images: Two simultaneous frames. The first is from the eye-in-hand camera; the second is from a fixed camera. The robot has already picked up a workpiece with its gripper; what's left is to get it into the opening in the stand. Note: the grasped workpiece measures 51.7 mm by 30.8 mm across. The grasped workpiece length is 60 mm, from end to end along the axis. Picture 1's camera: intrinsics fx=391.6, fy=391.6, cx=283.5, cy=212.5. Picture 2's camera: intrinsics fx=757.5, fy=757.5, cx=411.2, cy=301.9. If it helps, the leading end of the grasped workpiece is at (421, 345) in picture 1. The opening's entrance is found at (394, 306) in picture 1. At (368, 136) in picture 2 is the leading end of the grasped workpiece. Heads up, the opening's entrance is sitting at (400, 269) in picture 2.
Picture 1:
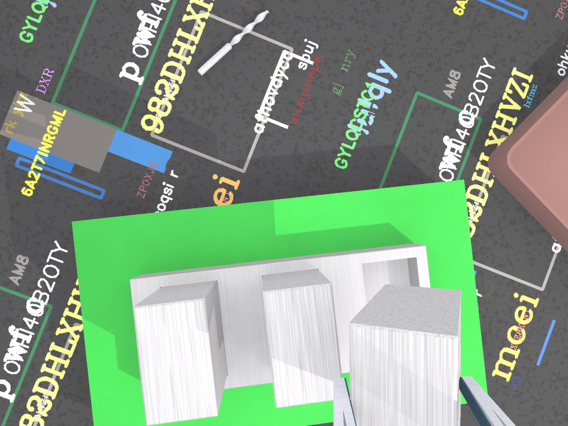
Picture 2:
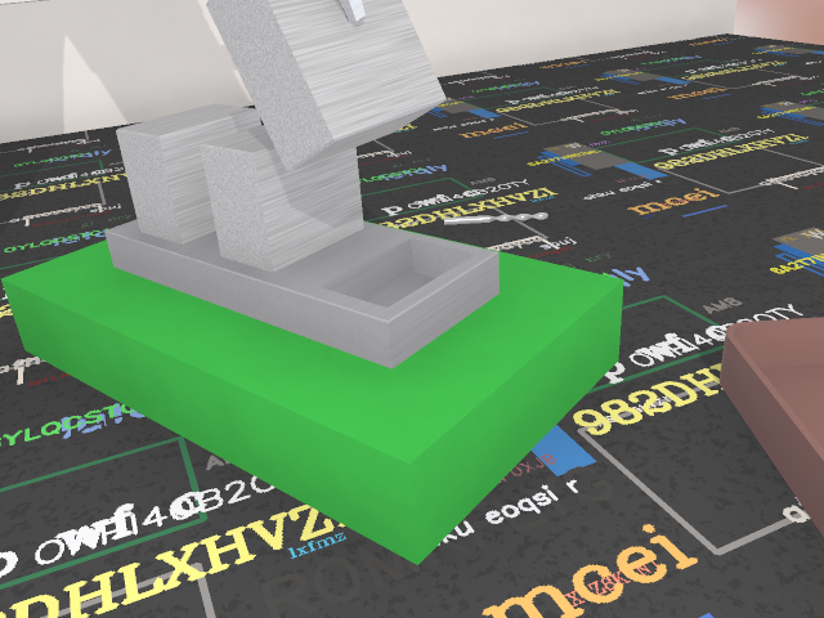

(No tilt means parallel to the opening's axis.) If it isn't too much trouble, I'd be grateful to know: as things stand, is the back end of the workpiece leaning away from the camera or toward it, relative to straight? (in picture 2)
Away

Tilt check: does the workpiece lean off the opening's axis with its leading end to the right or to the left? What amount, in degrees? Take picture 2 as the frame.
Right, 21 degrees

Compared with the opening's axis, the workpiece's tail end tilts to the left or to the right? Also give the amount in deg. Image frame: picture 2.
Left, 21 degrees

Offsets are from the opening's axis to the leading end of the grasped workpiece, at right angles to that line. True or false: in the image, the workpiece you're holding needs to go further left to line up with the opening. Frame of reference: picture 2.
False

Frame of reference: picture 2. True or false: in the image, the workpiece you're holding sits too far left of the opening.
True

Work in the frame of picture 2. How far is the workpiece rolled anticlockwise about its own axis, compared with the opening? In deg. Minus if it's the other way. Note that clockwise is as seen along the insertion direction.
-6

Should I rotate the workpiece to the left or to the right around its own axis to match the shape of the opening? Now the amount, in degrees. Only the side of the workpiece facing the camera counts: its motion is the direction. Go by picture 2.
Right, 6 degrees
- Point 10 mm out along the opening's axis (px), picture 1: (400, 310)
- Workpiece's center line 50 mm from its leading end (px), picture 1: (405, 399)
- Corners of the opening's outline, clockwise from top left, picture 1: (361, 263), (416, 257), (426, 349), (371, 356)
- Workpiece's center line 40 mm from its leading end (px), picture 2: (316, 25)
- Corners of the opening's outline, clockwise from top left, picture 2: (319, 287), (410, 238), (476, 253), (387, 307)
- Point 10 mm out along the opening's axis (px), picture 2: (398, 244)
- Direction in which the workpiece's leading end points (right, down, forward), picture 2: [0.43, 0.90, 0.12]
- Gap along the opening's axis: 50.3 mm
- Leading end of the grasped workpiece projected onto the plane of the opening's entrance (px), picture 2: (380, 271)
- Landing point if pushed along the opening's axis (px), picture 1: (385, 316)

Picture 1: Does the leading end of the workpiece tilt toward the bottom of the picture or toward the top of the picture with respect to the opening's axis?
Up

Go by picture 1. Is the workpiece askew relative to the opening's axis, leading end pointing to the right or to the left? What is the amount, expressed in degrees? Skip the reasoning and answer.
Right, 28 degrees
